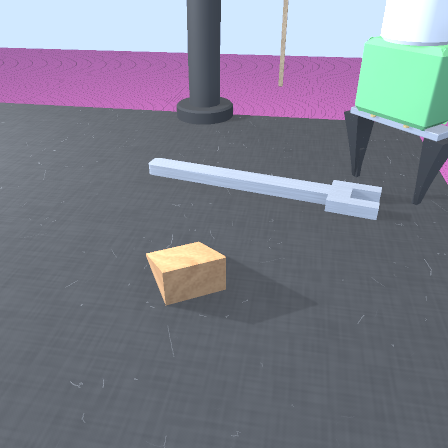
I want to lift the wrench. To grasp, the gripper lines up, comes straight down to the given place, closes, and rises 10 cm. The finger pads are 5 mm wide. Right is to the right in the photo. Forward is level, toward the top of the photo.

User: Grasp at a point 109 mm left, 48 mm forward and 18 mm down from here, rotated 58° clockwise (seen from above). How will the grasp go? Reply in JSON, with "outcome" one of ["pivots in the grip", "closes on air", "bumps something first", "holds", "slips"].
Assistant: {"outcome": "holds"}
